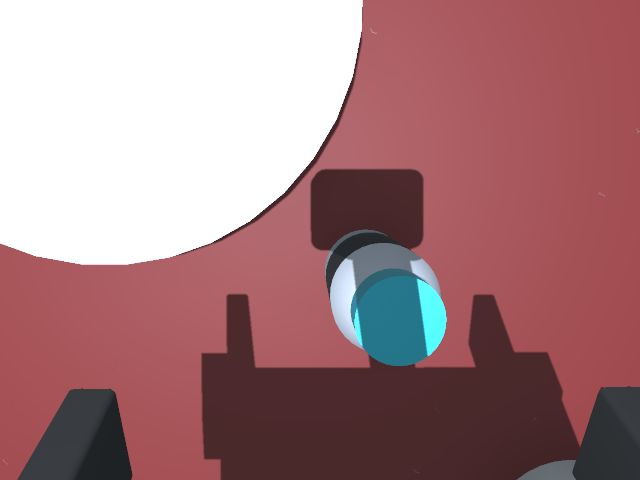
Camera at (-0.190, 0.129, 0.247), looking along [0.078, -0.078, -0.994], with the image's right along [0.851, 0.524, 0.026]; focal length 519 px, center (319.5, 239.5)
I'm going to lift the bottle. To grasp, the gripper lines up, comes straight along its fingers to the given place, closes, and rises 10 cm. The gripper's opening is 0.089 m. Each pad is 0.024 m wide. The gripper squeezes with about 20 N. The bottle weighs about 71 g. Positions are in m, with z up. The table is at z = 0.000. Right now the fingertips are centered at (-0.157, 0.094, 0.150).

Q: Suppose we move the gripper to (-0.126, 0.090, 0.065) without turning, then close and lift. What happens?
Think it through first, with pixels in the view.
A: Open fingertips: (276, 369) and (520, 368)
Their height above the table: 0.065 m
Way in: clear.
The fingers overlap it by 0.005 m from their tips.
They meet a corner or a slope.
That's too steep for friction to hold.
Answer: It slips out as the fingers close.
